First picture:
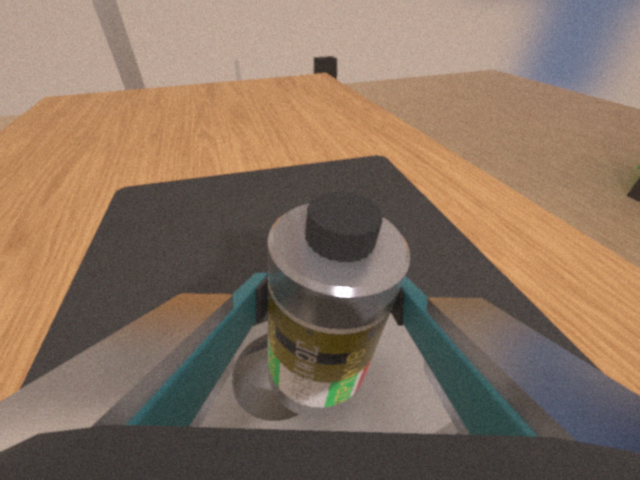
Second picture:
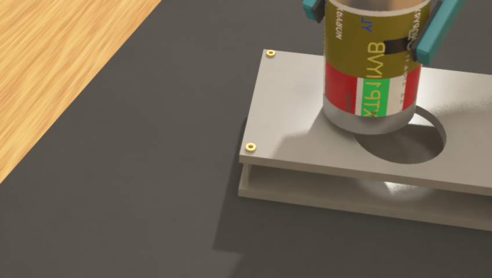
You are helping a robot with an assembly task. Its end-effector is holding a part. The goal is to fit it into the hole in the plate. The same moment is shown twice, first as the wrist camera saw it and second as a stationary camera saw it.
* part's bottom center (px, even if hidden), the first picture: (315, 369)
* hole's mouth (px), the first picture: (279, 370)
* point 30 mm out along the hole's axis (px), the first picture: (274, 341)
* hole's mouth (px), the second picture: (398, 130)
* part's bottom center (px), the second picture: (368, 108)
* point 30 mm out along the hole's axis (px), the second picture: (409, 90)
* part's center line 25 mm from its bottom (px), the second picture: (371, 73)
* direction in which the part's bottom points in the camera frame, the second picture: [0.07, 0.76, 0.65]
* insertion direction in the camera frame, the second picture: [-0.02, 0.71, 0.70]
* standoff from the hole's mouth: 4.7 mm
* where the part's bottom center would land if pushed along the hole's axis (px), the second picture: (366, 114)
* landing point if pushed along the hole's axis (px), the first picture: (315, 373)

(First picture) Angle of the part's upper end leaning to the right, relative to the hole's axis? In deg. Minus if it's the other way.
+7

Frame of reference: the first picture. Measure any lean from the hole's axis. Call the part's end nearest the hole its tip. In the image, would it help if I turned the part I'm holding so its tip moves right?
Yes

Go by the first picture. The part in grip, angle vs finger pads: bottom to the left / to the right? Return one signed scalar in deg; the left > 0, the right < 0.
+7

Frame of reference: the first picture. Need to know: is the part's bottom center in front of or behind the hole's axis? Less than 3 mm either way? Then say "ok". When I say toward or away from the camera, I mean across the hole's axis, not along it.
in front

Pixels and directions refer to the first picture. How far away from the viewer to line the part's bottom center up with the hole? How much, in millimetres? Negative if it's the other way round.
+5.1

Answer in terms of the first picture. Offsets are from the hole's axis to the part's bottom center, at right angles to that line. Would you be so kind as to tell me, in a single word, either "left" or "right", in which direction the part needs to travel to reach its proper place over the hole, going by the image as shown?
left

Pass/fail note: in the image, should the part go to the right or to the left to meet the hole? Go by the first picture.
To the left

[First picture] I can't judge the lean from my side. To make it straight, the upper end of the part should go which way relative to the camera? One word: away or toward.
away

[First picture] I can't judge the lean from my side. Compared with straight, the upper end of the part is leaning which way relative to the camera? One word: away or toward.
toward
